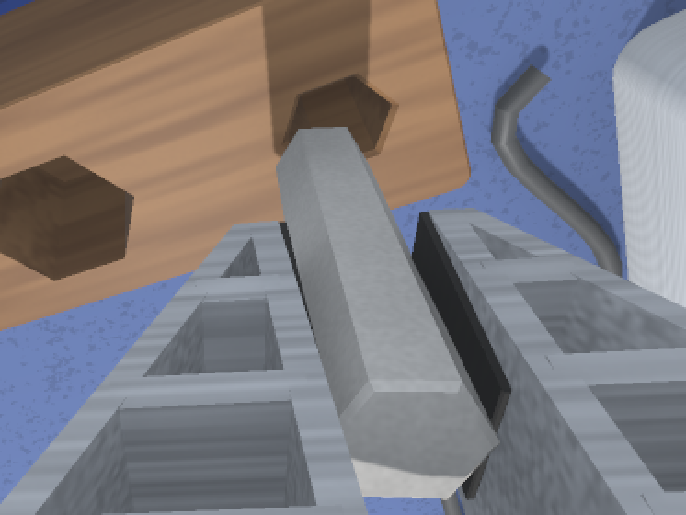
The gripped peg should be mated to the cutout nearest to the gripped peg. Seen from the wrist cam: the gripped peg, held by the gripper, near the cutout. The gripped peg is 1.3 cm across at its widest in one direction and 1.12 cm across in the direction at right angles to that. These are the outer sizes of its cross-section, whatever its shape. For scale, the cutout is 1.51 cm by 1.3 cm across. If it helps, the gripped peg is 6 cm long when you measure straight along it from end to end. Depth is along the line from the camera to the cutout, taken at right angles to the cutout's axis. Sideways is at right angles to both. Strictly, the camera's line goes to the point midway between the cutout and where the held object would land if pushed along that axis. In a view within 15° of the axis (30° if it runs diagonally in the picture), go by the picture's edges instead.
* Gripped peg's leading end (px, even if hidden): (321, 163)
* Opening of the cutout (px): (339, 125)
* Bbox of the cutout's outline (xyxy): [289, 80, 391, 166]
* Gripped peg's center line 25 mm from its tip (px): (345, 239)
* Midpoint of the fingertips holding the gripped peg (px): (345, 272)
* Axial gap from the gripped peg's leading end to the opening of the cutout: 0.0017 m
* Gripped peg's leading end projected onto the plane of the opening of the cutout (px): (318, 157)
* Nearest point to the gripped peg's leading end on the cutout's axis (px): (341, 131)
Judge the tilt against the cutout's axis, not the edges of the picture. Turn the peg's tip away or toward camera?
toward
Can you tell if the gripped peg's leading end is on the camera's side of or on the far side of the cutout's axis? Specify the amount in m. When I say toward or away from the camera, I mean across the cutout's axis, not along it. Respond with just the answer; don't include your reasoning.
0.0041 m to the far side
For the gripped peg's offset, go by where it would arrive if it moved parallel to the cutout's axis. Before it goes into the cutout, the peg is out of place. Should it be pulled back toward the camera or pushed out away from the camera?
Pulled back
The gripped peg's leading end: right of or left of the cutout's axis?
Left
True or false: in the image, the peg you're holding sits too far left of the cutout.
True
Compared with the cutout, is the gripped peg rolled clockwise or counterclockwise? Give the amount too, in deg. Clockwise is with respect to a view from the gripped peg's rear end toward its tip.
18° clockwise
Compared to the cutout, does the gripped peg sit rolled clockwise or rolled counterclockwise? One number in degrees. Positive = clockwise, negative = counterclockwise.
18
